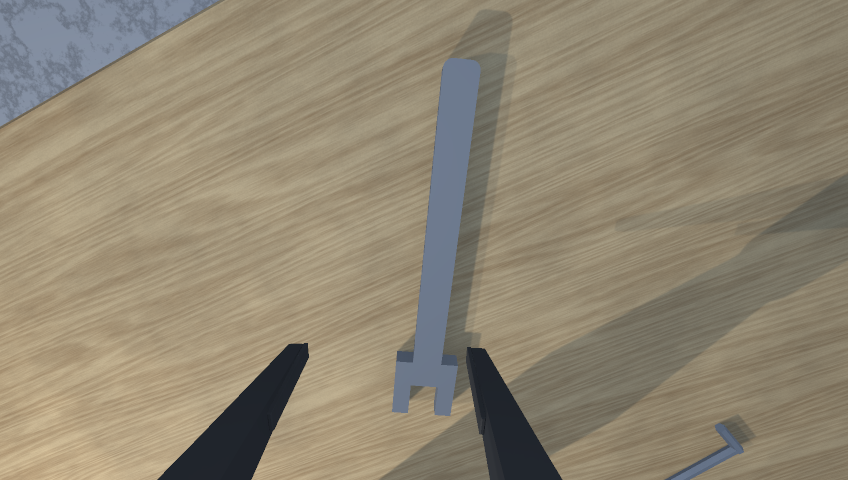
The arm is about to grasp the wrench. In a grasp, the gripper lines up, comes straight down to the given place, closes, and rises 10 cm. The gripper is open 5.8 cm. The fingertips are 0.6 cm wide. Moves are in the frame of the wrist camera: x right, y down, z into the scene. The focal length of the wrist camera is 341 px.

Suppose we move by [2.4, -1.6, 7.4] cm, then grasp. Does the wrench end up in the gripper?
Yes.

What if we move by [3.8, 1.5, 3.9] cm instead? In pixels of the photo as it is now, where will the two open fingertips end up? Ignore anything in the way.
[414, 354] and [534, 357]

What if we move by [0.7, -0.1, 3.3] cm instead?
[347, 323] and [471, 326]

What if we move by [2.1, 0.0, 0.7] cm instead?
[370, 344] and [518, 348]

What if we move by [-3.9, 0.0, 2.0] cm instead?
[232, 334] and [369, 338]

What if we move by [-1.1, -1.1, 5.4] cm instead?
[321, 296] and [431, 299]

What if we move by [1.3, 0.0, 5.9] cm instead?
[370, 314] and [477, 317]

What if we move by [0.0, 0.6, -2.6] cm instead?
[277, 400] and [477, 404]
